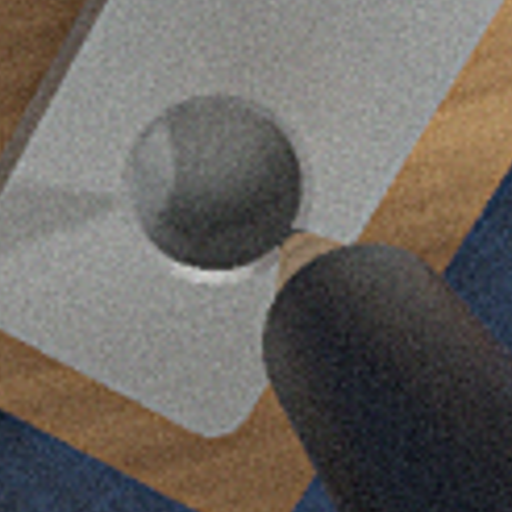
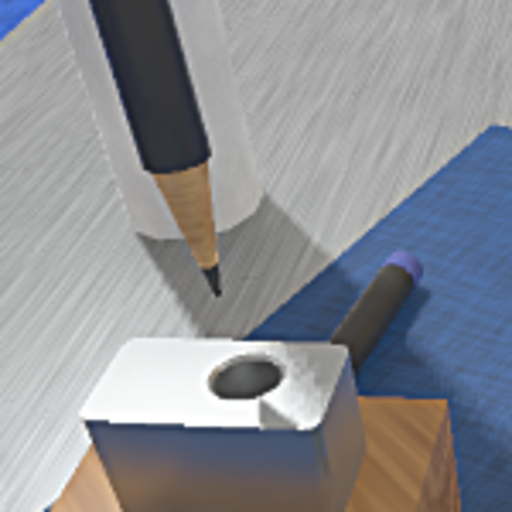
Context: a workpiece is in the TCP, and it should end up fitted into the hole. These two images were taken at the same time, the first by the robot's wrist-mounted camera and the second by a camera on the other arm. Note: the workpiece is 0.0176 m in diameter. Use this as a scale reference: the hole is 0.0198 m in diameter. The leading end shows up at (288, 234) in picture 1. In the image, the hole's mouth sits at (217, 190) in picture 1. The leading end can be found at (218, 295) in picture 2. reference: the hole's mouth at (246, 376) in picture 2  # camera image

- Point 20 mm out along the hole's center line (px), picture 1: (225, 234)
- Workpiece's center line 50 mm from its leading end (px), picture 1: (391, 383)
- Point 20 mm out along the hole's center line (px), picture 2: (229, 318)
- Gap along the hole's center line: 23.8 mm
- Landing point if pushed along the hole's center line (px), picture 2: (238, 365)
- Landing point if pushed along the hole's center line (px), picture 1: (272, 182)

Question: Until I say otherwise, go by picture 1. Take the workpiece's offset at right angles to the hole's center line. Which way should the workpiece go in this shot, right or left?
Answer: It should go left.

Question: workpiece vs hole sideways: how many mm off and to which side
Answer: 6.4 mm, right

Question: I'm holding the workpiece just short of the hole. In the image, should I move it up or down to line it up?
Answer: down

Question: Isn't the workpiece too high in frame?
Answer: Yes

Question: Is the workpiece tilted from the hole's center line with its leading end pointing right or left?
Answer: Left

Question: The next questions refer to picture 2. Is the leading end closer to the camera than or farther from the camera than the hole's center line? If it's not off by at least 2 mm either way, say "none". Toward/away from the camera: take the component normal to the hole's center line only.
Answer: Farther

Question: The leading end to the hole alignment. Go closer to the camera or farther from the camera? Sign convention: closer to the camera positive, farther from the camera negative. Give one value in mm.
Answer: 6.3

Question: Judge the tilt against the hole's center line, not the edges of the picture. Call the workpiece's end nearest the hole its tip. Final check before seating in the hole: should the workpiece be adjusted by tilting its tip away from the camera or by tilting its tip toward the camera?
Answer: It should be adjusted by tilting its tip 5° away from the camera.

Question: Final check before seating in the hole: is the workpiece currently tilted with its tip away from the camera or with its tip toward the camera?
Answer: It is tilted with its tip 5° toward the camera.
